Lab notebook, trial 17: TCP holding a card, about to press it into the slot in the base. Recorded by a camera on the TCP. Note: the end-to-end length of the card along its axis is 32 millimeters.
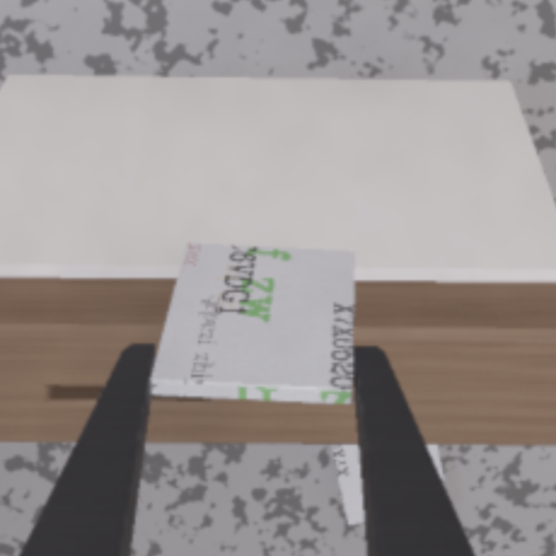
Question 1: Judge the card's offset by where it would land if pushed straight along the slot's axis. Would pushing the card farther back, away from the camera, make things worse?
No
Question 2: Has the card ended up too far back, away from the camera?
No
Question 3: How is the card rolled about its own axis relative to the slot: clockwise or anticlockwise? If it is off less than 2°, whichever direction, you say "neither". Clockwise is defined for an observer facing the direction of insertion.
neither
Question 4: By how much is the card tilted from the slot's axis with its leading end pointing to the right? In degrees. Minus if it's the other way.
+2
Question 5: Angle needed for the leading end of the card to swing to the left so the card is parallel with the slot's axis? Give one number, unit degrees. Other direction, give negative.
+2
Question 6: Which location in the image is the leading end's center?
(270, 252)
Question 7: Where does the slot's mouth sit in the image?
(130, 395)
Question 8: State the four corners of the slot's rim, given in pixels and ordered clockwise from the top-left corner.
(47, 387), (211, 389), (211, 403), (48, 401)
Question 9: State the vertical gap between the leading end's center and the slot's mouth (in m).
0.002 m
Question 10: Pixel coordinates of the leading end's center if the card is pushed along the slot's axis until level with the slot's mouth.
(271, 245)
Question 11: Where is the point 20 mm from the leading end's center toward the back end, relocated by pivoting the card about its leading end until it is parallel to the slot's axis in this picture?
(266, 334)
